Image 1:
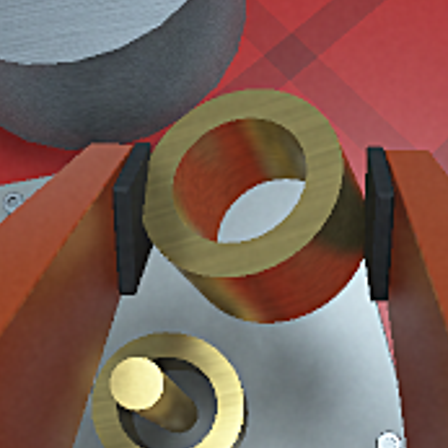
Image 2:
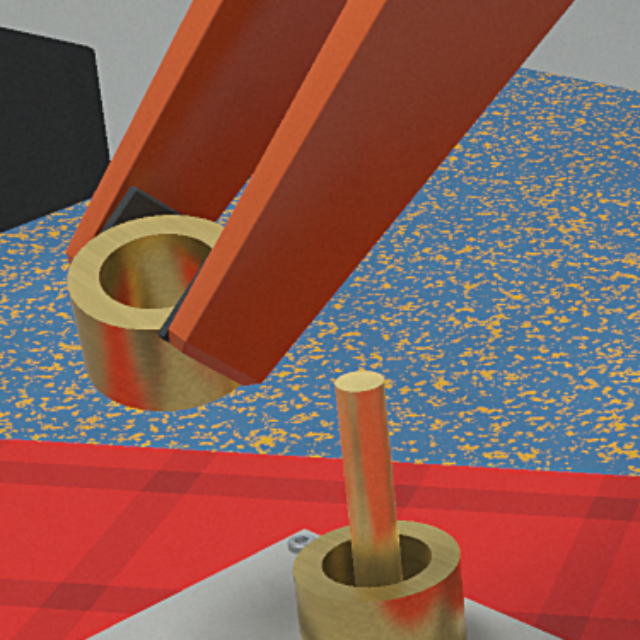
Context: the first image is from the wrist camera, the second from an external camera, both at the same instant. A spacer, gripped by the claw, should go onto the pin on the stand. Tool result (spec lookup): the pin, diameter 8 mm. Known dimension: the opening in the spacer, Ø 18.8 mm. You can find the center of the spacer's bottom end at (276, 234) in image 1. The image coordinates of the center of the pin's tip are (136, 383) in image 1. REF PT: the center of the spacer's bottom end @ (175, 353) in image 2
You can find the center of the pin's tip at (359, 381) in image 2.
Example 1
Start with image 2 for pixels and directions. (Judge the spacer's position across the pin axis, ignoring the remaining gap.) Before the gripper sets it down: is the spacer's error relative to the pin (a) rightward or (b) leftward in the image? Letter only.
b

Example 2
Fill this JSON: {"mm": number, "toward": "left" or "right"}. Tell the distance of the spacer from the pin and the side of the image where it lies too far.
{"mm": 29, "toward": "left"}

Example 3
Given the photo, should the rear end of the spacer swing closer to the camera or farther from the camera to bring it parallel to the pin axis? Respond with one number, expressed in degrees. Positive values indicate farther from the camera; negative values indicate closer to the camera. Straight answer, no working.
18.0

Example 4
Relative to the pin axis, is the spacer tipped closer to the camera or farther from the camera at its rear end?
closer

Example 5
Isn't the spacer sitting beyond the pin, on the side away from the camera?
Yes

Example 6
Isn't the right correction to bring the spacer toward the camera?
Yes
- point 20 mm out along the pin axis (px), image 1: (110, 364)
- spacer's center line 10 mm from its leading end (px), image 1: (256, 204)
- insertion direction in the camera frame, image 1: [0.03, 0.51, 0.86]
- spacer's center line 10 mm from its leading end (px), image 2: (166, 308)
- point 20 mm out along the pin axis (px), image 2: (348, 270)
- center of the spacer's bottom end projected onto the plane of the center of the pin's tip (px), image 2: (178, 377)
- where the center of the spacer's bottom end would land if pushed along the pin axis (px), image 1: (277, 242)
